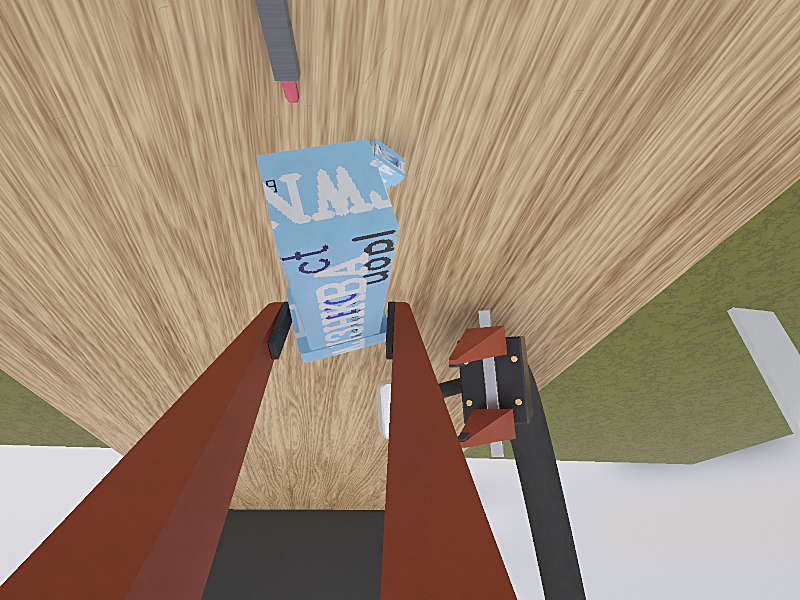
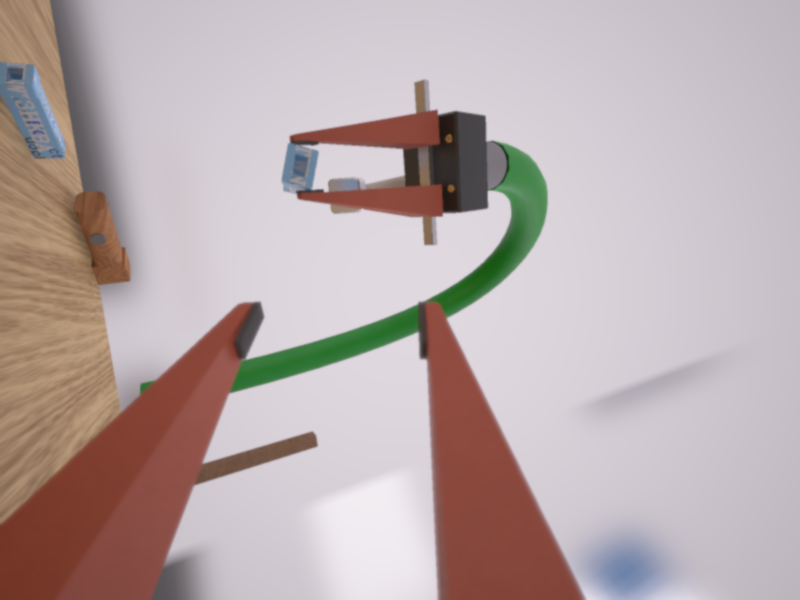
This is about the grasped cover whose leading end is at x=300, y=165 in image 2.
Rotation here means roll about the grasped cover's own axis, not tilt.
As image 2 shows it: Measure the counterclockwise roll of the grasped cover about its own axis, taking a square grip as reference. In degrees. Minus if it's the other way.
-17.4
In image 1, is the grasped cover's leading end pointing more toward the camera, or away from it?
Away
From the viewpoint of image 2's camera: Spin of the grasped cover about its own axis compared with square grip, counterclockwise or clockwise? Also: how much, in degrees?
17.4° clockwise
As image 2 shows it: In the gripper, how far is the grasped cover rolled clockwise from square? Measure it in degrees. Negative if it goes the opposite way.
17.4
